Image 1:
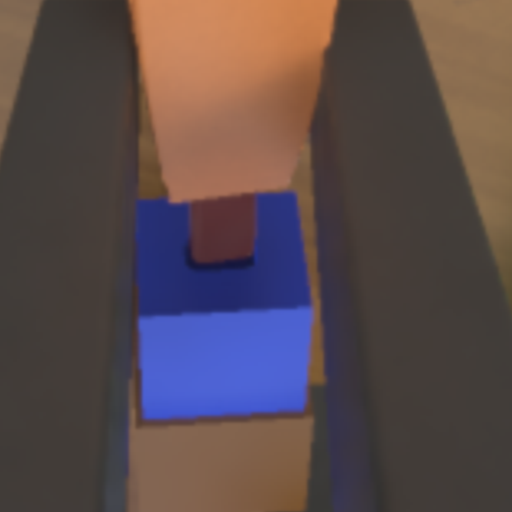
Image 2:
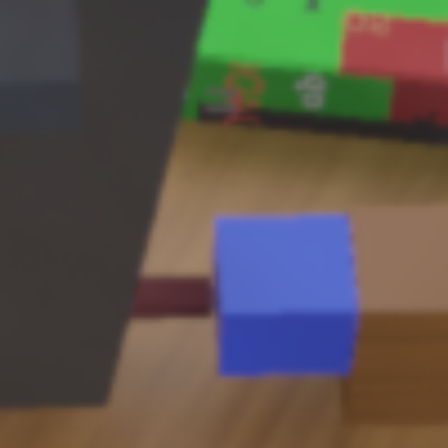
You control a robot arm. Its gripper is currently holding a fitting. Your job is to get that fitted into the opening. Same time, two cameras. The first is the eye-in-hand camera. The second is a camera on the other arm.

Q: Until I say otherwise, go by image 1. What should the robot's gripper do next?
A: Turn the fitting 6 degrees clockwise, as seen from its rear end. Then slide it straight in.
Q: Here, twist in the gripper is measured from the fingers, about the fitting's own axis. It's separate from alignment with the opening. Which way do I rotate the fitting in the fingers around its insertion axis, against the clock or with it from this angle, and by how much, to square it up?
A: With the clock, 9°
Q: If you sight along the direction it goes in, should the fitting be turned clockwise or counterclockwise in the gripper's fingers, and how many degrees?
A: Clockwise, 9 degrees
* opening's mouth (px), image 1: (220, 251)
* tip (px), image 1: (222, 247)
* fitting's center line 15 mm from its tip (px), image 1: (223, 121)
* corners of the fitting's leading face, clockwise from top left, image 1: (188, 238), (250, 229), (256, 256), (193, 265)
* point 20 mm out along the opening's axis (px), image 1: (223, 79)
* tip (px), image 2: (211, 296)
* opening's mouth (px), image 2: (216, 297)
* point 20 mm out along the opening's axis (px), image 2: (33, 300)
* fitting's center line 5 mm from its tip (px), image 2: (165, 297)
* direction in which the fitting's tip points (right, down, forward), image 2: [1.00, -0.03, 0.07]
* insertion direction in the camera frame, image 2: [1.00, -0.03, 0.07]
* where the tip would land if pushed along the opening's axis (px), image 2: (216, 296)
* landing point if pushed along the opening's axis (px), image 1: (222, 251)
